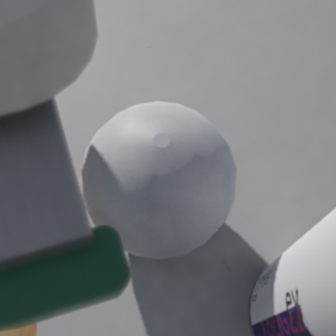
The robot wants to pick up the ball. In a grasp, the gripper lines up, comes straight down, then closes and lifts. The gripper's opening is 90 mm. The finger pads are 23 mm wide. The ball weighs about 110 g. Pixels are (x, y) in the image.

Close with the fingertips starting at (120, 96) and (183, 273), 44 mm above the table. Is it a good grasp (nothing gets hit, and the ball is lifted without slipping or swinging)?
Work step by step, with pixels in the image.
Way in: clear.
The fingers overlap it by 26 mm from their tips.
Width at the pads: 67 mm
Once gripped, the pads press on it about 10° from head-on.
Weight: about 110 g
Center of mass: (157, 181), 5 mm horizontally from the middle of where it's gripped
The pads can hold that.
Answer: Yes
